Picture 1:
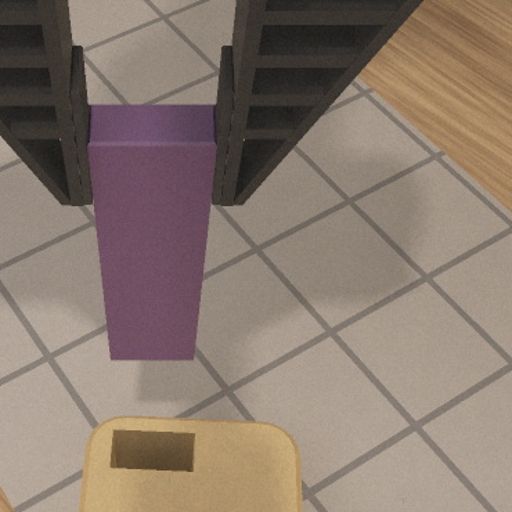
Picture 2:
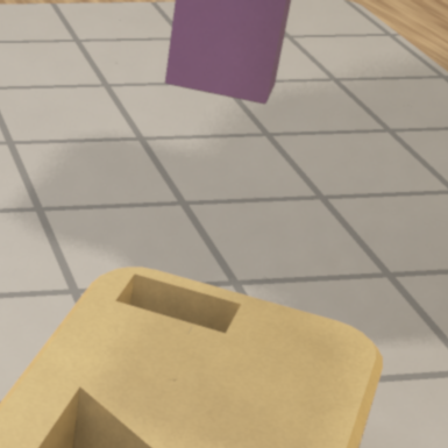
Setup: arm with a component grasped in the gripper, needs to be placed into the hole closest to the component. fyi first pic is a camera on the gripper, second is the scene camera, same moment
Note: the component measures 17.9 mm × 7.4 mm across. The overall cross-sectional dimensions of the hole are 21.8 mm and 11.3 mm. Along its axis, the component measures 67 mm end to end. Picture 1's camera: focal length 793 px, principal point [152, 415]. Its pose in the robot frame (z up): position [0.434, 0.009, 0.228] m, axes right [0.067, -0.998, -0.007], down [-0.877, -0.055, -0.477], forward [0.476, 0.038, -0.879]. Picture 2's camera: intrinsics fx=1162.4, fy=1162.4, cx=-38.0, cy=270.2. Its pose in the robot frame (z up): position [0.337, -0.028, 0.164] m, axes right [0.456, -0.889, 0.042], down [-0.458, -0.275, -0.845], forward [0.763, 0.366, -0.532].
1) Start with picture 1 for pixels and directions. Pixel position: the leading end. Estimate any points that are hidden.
[152, 345]
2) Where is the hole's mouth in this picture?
[152, 450]
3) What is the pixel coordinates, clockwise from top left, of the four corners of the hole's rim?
[113, 429], [195, 433], [193, 471], [109, 467]
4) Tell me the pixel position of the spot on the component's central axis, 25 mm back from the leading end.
[152, 284]
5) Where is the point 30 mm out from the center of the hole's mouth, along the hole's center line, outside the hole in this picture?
[152, 393]
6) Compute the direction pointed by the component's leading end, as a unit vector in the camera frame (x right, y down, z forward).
[0.00, 0.38, 0.92]
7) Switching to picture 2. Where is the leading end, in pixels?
[219, 85]
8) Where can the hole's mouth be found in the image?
[178, 302]
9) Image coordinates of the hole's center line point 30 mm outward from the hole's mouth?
[201, 163]
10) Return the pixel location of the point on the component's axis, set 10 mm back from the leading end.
[227, 33]
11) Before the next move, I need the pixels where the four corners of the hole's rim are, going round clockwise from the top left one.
[134, 273], [241, 304], [225, 333], [115, 300]
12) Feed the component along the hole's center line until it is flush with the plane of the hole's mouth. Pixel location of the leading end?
[184, 292]
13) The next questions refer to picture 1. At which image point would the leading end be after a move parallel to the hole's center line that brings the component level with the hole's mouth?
[153, 437]
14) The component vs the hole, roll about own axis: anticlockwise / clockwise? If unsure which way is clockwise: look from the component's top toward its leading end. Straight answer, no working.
Anticlockwise
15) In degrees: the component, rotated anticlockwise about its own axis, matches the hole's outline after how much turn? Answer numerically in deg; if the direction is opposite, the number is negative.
-3
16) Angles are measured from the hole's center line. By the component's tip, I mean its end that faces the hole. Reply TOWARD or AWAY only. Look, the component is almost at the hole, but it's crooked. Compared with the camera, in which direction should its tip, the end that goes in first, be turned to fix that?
TOWARD
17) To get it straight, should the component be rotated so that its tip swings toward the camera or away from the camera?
Toward the camera
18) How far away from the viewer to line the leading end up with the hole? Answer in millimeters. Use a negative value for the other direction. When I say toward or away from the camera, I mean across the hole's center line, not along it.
-4
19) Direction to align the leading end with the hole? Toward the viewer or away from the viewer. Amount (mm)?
4 mm toward
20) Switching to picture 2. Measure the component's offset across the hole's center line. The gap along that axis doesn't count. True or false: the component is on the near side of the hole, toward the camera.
False
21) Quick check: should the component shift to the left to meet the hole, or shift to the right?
It should shift to the left.
